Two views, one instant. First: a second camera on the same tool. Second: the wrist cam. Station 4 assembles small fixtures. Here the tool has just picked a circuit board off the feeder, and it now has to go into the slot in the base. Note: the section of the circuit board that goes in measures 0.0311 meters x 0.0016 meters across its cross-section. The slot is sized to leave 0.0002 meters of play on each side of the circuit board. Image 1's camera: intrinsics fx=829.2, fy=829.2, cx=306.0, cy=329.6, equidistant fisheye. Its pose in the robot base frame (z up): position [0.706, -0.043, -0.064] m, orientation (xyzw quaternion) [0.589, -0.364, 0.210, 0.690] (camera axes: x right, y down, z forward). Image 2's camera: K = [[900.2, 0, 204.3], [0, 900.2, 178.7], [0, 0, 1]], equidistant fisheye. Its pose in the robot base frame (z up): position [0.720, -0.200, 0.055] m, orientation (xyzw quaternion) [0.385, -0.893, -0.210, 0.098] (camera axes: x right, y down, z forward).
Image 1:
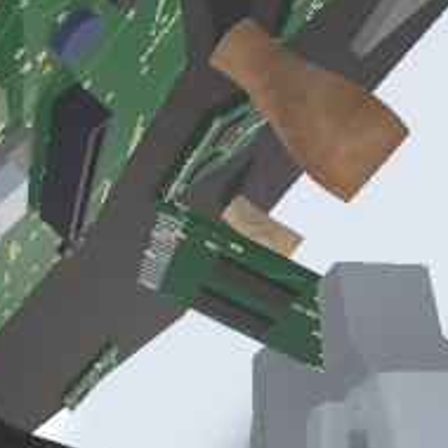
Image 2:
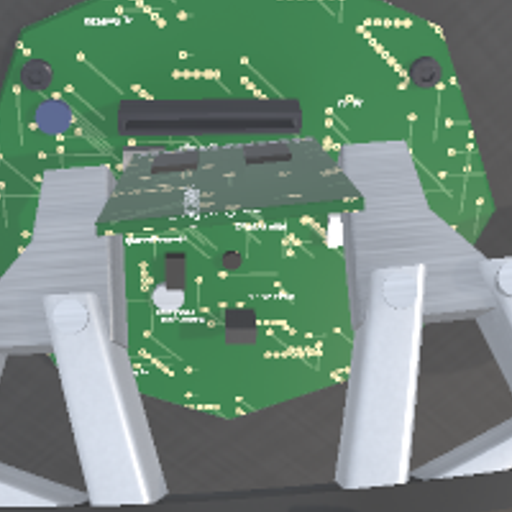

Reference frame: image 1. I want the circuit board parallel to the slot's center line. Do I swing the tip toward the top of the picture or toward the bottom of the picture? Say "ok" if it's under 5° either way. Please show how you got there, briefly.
Tip at (147, 243)
20 mm back along its center line: (268, 303)
If it were straight, that would be at (249, 333)
The difference has a component of 35.7 px toward the top of the picture
At about 6.78 px/mm, that's 35.7 / 6.78 = 5.3 mm
Its tail end leans asin(5.3 / 20) = 15° that way, so its tip points toward the bottom of the picture
Answer: up

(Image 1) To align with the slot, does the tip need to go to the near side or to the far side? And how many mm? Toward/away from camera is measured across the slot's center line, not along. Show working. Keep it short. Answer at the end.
Image 1: tip at (147, 243), slot at (88, 185)
Image 2: tip at (223, 149), slot at (209, 124)
Let g be the gap along the axis, d the offset away from image 1's camera, and s the offset downward in image 1
s ≈ 0.5 mm
In image 1 it looks 12.3 mm out along the axis: 0.96 g + 0.27 d = 12.3
In image 2 it looks 2.2 mm across the axis (right is positive): 0.92 d + 0.39 s = 2.2
Solving: g = 12.2 mm, d = 2.2 mm
Answer: near side, 2.2 mm

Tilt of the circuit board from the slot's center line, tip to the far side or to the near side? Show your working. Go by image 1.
If it were straight, the circuit board would be seen about 80° from end-on
It's seen about 87° from end-on
Its tail end leans 87 - 80 = 7° to the far side, so its tip points to the near side
Answer: near side

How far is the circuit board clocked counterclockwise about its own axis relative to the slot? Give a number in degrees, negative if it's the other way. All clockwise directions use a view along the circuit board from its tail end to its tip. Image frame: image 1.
5

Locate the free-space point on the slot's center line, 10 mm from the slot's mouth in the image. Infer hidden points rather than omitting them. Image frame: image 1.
(137, 229)

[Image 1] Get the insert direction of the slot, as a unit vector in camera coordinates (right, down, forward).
[-0.75, -0.66, -0.04]

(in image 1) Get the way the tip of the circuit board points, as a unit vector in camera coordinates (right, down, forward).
[-0.89, -0.44, -0.16]

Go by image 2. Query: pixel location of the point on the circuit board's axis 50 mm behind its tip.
(229, 213)

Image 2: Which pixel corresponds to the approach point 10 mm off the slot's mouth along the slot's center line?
(211, 146)

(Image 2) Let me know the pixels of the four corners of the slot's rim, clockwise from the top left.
(124, 120), (295, 118), (294, 128), (124, 129)

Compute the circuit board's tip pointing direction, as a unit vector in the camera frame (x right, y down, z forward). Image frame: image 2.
[0.01, -0.18, 0.98]

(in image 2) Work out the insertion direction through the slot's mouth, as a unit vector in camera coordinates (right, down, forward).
[-0.01, -0.45, 0.89]

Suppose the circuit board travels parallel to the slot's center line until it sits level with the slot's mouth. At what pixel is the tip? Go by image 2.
(221, 121)

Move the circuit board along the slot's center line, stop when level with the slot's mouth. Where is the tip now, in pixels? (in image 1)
(88, 191)
